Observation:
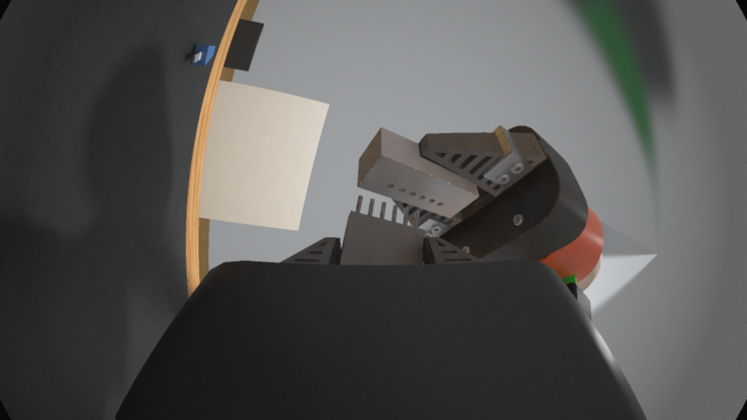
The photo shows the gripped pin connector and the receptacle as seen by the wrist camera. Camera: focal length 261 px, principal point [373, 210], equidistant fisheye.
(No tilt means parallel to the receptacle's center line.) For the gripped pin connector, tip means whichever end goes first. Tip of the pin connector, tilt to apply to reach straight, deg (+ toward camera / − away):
-3°
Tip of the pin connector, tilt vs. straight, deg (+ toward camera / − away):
3°
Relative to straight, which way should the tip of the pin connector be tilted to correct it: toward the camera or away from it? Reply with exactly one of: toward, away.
away
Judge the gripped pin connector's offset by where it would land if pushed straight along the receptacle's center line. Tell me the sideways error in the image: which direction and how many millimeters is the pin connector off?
Left, 11.8 mm
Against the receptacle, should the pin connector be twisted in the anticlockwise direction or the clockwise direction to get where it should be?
clockwise
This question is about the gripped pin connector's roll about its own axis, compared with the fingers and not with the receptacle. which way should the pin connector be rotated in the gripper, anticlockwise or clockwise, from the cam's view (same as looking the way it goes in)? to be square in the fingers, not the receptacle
anticlockwise
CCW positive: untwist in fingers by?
+17°
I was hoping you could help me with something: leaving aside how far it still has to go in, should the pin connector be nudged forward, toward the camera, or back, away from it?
forward
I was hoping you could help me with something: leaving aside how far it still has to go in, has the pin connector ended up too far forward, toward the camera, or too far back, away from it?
back
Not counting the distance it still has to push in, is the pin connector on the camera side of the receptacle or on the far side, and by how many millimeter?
On the far side, 1.7 mm.
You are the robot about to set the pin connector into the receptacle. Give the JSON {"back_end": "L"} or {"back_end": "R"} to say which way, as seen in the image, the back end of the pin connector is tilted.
{"back_end": "L"}
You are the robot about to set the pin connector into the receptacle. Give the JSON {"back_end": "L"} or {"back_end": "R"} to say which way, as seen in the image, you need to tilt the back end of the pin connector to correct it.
{"back_end": "R"}
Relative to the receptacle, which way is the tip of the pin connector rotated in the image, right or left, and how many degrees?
Right, 8 degrees
